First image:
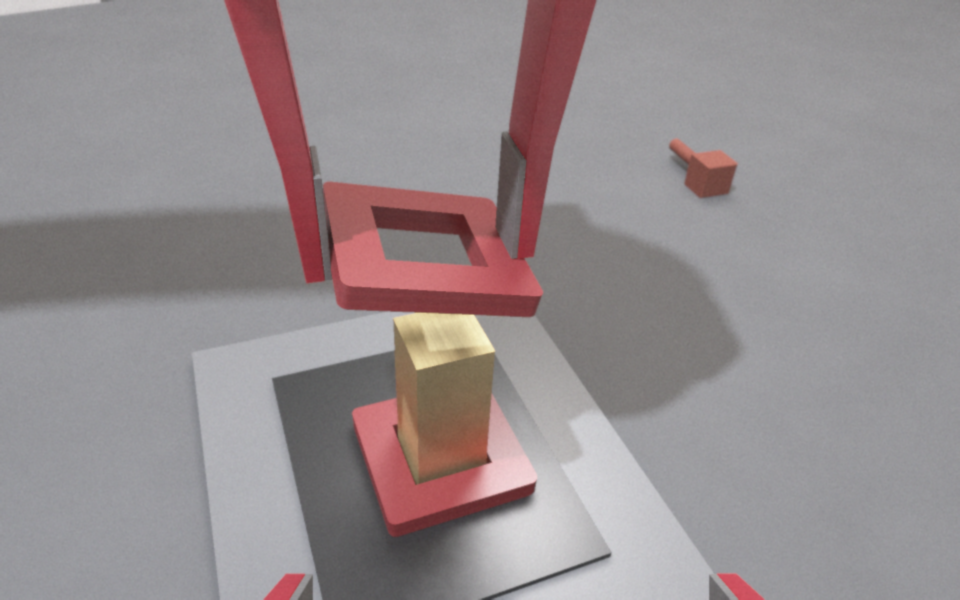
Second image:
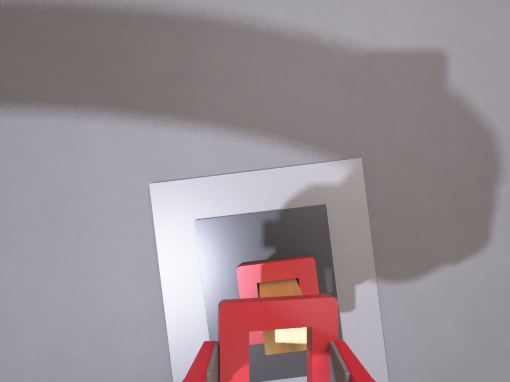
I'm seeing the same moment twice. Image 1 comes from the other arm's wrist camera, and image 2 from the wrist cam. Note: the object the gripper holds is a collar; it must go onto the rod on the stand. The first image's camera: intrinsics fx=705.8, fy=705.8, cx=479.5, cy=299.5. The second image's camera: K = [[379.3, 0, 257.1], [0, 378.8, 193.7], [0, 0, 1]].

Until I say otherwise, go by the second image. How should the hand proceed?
Tilt the collar's rear end 12° left, pivoting on its leading end. Turn it 7° counterclockwise, as seen from its rear end. Shift the collar 6 mm right. Then push it straight on.
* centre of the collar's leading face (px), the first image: (422, 257)
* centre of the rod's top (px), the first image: (442, 334)
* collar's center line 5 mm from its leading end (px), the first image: (426, 240)
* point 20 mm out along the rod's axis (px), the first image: (443, 277)
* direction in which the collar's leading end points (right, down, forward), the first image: [-0.24, 0.80, 0.54]
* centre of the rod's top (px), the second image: (286, 329)
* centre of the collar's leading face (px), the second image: (276, 355)
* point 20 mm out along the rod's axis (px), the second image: (289, 345)
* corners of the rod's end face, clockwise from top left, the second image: (259, 308), (306, 302), (312, 349), (265, 355)
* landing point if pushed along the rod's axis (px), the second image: (273, 330)
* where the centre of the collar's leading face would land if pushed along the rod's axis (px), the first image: (423, 339)
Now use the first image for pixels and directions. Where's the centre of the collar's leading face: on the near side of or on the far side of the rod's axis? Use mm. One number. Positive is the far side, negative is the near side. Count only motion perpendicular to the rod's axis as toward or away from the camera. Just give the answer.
-2
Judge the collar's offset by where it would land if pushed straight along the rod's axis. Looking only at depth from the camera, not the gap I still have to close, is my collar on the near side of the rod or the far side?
It's on the near side.
